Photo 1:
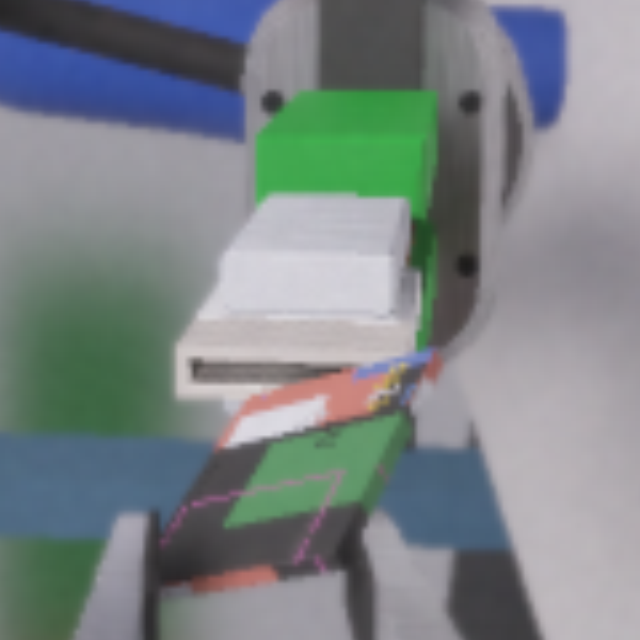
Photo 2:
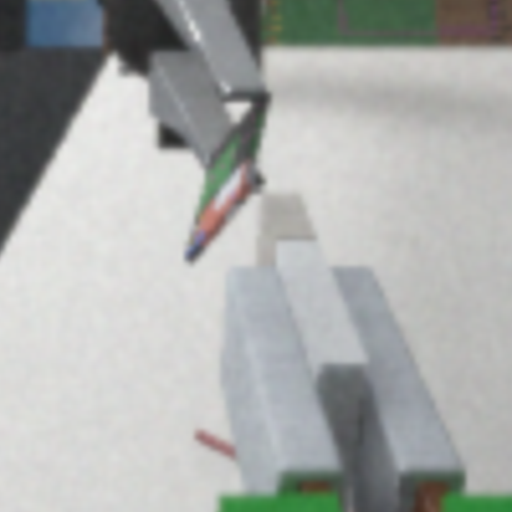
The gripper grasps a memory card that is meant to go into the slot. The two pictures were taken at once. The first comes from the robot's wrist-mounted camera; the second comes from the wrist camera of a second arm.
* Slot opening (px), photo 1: (289, 375)
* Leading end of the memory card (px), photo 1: (342, 379)
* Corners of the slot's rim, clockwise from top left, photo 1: (190, 360), (391, 367), (391, 391), (190, 383)
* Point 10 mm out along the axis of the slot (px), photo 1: (278, 401)
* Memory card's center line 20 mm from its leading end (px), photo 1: (276, 497)
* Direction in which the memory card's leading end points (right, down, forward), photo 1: [0.39, -0.51, 0.77]
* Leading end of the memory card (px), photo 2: (214, 232)
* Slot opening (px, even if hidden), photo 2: (274, 262)
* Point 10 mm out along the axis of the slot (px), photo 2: (263, 229)
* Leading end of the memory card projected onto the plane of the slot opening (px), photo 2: (232, 302)
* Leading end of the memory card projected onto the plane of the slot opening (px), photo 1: (358, 324)
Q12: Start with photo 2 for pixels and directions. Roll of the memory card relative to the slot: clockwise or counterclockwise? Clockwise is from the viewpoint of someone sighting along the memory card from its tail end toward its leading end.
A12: Counterclockwise
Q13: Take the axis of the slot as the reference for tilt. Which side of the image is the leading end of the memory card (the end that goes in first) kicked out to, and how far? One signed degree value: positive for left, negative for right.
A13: 21°
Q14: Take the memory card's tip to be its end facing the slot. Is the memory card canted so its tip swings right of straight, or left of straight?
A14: Left
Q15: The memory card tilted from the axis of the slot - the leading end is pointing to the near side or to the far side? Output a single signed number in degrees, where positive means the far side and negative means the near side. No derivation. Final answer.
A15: 8
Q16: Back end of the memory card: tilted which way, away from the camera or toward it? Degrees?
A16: Toward the camera, 8°
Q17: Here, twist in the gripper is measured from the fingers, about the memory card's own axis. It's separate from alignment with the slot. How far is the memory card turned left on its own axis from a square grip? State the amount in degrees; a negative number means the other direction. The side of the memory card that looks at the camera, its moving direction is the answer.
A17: -31
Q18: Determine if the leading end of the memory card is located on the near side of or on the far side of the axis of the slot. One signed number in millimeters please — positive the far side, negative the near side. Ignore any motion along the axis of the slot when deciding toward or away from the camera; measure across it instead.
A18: 6.1
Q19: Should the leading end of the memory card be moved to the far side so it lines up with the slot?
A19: No
